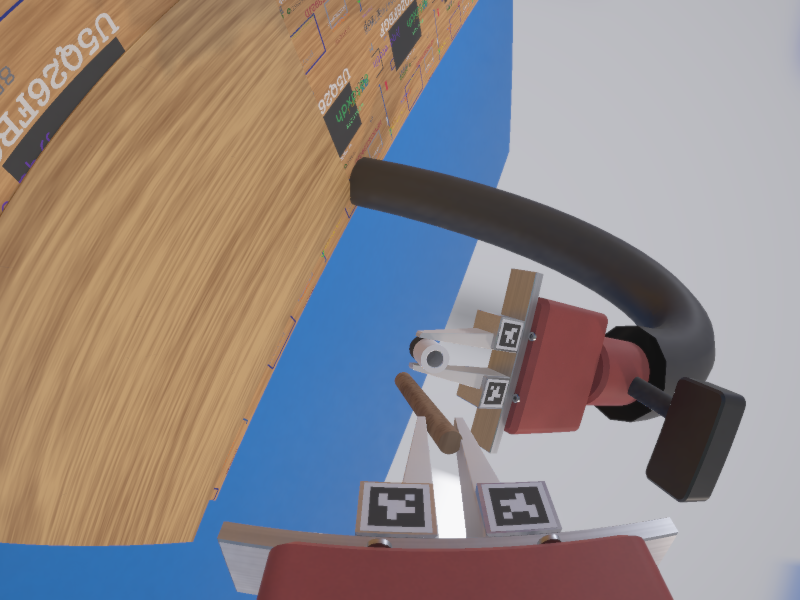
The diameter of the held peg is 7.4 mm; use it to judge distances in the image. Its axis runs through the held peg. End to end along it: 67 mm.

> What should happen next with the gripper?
Shift the held peg 15.9 mm to the right and 6.9 mm toward the top of the picture. Then push it straight in.

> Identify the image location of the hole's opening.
(435,359)

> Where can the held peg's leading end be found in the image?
(403,380)

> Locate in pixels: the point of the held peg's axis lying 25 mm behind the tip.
(416,398)

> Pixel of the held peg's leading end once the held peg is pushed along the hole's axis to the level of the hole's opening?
(400,376)
